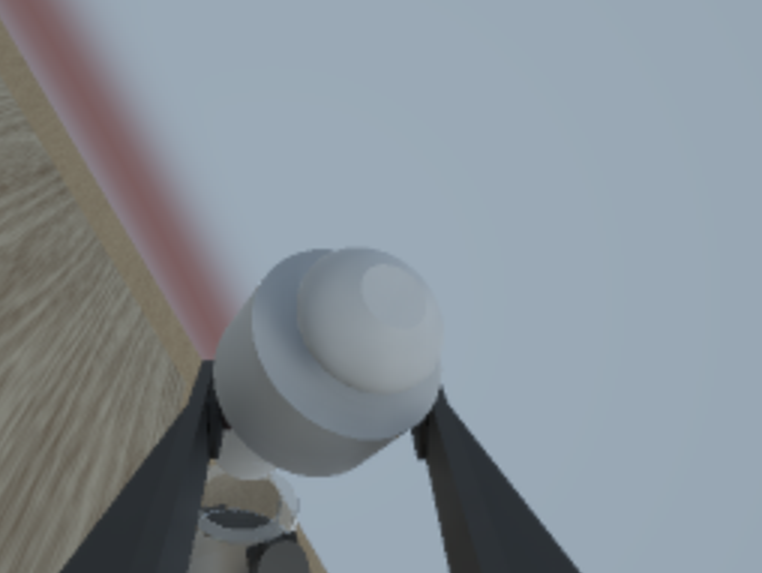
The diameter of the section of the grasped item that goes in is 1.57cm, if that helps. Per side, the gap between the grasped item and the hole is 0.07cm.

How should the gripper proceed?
Swing the grasped item's rear end 19.1 degrees left and 27.4 degrees away from the camera, pivoting on its tip. Then push it straight in.
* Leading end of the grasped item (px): (243, 443)
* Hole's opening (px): (240, 499)
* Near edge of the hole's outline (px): (237, 529)
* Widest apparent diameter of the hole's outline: 82 px
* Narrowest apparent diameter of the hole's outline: 58 px
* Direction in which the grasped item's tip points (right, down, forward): [-0.38, 0.48, 0.79]
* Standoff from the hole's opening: 1.5 cm
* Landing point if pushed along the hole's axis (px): (239, 498)
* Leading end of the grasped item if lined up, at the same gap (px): (244, 444)
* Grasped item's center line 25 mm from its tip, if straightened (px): (252, 337)
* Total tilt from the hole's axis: 33.0 degrees
